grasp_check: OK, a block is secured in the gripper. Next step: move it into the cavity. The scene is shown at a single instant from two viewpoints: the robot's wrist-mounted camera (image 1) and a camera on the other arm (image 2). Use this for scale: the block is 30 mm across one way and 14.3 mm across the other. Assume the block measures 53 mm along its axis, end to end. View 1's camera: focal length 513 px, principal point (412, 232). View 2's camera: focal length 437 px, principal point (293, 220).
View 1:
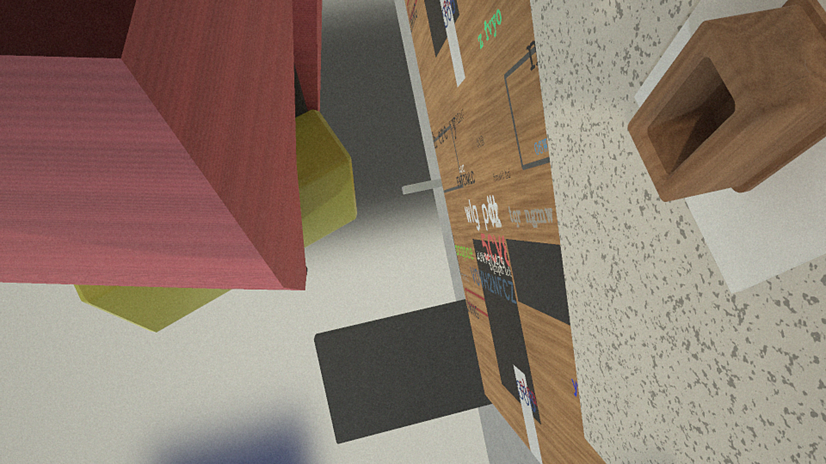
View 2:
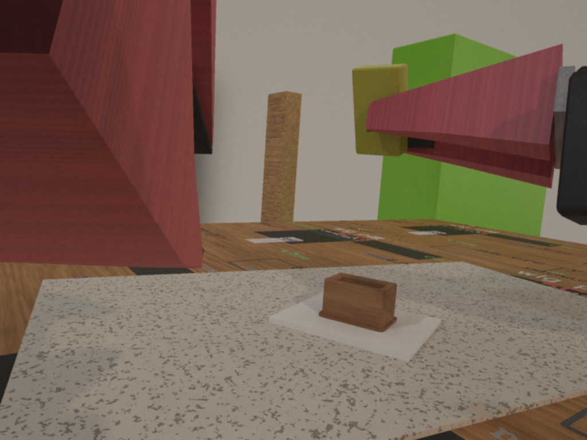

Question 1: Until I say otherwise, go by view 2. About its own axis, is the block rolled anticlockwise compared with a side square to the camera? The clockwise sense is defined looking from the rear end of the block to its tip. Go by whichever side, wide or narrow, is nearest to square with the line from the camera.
No
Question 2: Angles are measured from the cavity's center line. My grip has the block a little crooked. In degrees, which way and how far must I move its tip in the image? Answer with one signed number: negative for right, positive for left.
6.5°
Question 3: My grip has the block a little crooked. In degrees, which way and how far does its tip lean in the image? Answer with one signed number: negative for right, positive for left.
-6.5°
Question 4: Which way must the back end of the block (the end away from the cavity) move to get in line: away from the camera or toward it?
Away from the camera
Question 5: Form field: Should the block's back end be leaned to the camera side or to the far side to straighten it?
The back end should be leaned 18.8° to the far side.
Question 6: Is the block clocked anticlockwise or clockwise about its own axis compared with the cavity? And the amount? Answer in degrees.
1.8° clockwise
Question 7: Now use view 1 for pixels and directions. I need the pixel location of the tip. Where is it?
(339, 167)
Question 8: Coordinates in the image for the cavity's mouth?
(681, 121)
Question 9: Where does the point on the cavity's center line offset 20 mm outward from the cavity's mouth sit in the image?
(607, 136)
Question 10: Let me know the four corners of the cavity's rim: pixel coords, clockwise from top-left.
(701, 54), (733, 108), (663, 177), (641, 131)
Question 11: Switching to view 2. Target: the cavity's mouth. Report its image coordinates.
(360, 281)
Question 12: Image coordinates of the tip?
(381, 152)
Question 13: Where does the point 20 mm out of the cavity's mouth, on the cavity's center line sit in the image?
(363, 251)
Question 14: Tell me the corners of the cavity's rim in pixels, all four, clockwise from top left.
(334, 279), (344, 274), (387, 283), (379, 288)
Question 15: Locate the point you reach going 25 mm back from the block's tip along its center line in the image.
(380, 113)
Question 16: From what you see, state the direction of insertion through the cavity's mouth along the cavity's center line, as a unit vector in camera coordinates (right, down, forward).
[-0.07, 0.99, 0.12]
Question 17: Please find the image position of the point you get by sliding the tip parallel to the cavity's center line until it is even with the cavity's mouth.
(369, 281)
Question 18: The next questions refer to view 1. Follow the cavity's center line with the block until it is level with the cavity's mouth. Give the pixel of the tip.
(687, 100)
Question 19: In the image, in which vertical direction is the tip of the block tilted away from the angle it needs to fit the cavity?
Up
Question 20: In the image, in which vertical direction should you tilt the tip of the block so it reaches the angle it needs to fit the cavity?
Down
